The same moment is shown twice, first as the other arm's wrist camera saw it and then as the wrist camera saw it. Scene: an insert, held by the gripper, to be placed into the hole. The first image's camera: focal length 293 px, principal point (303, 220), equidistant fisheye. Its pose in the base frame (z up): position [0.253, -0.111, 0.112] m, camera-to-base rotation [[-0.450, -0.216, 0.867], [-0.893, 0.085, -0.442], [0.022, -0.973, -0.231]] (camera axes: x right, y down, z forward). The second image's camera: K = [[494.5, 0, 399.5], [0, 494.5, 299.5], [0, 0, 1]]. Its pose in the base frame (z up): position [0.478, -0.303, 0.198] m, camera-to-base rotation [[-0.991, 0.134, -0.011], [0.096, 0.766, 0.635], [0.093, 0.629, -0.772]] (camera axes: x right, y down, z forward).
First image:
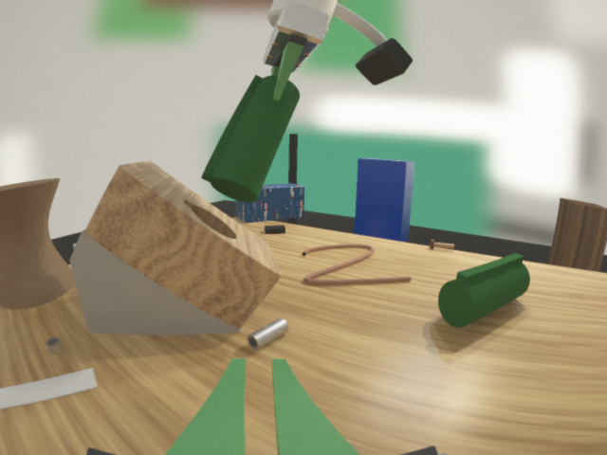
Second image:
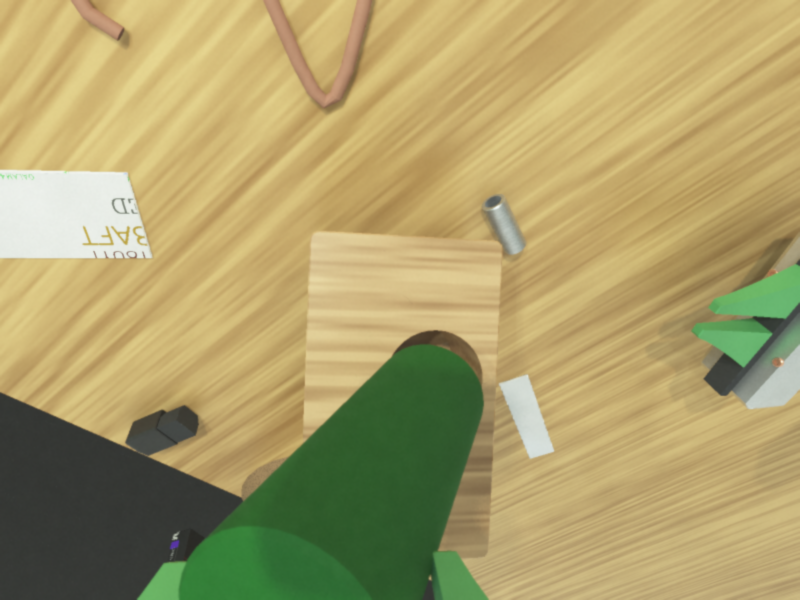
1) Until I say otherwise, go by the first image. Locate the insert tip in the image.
(232, 191)
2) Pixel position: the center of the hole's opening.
(213, 221)
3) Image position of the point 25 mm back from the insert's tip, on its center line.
(244, 163)
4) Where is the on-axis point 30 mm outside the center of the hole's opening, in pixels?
(236, 189)
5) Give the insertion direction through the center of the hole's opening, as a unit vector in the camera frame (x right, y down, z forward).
[-0.60, 0.80, 0.04]
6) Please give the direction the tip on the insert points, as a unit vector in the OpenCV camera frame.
[-0.30, 0.91, -0.30]
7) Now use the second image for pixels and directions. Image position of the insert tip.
(429, 396)
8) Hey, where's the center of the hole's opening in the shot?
(434, 379)
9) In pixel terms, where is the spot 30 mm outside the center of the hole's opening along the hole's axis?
(452, 396)
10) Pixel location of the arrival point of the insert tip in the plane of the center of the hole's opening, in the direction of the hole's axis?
(416, 382)
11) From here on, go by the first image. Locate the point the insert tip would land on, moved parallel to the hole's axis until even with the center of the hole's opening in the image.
(213, 218)
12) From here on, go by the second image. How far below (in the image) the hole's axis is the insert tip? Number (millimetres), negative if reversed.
0.7
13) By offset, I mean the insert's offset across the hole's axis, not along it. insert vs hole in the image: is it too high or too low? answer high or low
low
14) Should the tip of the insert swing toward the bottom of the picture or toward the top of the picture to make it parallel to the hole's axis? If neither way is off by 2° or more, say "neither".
down
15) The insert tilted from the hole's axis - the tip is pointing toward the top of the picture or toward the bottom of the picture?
up
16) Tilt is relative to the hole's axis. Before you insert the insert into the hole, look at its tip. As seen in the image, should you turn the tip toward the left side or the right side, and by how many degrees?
The left side, 25 degrees
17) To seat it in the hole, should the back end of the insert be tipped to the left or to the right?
right
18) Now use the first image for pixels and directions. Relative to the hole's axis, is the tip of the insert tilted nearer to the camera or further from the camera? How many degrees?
24° nearer
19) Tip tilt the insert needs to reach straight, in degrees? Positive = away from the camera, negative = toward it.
+24°
